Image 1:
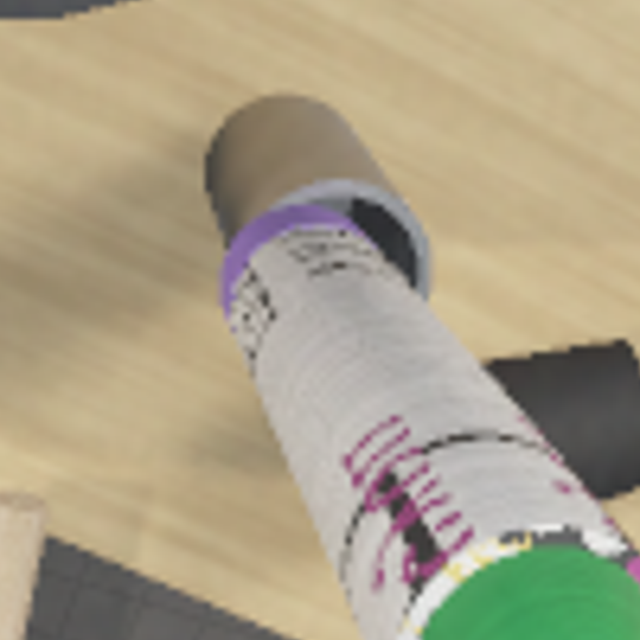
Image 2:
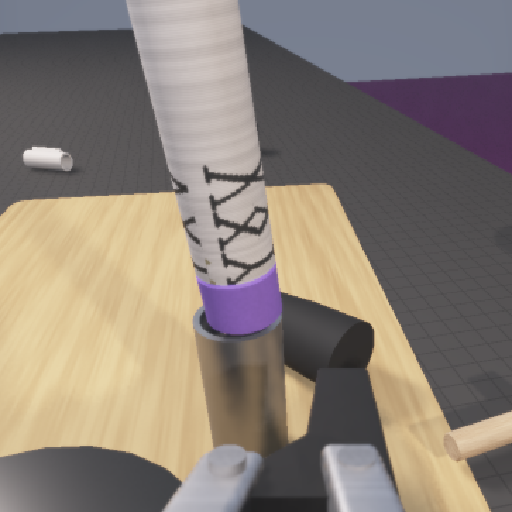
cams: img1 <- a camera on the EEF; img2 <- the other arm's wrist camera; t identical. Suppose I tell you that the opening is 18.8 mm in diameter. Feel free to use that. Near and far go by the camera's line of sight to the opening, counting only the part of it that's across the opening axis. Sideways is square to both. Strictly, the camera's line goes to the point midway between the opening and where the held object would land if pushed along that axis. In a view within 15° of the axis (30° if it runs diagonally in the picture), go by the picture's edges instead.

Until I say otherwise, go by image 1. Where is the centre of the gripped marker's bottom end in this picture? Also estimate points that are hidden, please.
[299, 283]
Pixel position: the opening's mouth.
[337, 274]
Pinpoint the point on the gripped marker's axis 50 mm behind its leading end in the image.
[375, 402]
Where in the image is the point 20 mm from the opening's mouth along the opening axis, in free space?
[366, 330]
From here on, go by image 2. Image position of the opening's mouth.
[237, 316]
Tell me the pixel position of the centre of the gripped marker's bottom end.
[245, 314]
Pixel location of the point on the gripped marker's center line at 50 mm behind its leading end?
[200, 90]
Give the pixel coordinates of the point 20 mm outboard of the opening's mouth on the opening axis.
[229, 242]
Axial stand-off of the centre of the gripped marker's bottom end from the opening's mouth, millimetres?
3.1 mm
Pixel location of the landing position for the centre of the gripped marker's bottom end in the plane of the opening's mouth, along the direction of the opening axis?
[246, 325]
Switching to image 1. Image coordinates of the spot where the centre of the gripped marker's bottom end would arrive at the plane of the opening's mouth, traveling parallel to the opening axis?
[295, 275]
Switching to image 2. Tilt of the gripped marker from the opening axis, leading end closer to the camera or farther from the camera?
farther
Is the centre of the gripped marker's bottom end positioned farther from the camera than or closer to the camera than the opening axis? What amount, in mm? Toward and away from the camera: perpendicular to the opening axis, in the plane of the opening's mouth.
closer, 4.4 mm
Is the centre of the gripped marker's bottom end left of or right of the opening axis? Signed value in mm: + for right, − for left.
2.0
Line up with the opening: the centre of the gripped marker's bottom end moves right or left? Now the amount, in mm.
left, 2.0 mm
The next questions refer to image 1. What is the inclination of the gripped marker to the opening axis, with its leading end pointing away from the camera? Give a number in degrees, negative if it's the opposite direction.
5
